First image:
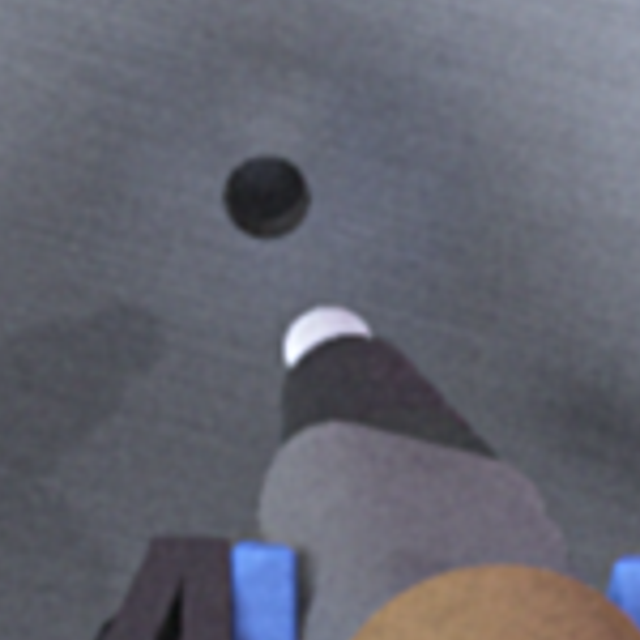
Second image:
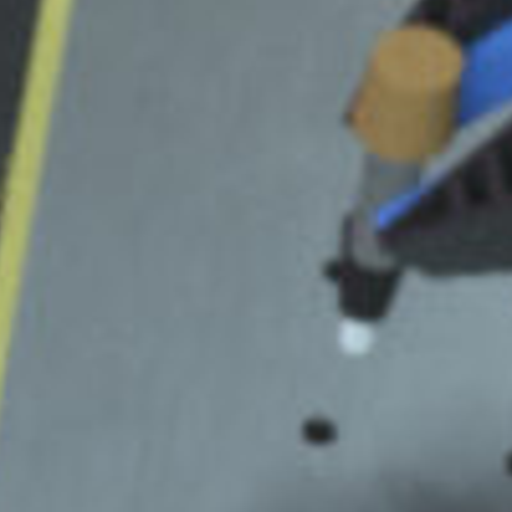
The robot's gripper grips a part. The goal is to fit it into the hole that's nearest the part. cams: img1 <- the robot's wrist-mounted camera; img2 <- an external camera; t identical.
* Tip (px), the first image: (328, 348)
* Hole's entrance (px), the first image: (266, 197)
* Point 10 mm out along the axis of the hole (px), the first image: (278, 253)
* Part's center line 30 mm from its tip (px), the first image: (447, 622)
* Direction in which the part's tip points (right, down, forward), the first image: [0.00, -0.13, 0.99]
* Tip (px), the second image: (355, 342)
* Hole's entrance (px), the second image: (319, 431)
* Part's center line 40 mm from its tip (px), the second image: (404, 117)
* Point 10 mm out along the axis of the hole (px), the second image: (329, 385)
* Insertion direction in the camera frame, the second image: [-0.02, 0.55, 0.84]
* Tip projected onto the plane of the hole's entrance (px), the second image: (337, 418)
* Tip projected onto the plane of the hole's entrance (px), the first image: (303, 248)
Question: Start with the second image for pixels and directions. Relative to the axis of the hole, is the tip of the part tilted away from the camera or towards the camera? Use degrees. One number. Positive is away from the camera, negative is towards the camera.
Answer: -4.1
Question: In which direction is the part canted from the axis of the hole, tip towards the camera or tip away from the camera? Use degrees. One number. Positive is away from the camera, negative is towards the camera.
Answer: -4.1
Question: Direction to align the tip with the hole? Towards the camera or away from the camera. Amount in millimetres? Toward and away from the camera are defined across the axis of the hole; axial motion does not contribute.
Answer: Towards, 2.7 mm
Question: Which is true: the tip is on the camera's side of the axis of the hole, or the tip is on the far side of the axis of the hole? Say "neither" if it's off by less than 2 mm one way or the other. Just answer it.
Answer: Far side
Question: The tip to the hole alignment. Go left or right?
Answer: Left
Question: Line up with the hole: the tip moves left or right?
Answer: Left
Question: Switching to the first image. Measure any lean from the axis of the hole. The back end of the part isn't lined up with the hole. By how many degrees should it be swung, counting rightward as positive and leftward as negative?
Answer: -3.6°
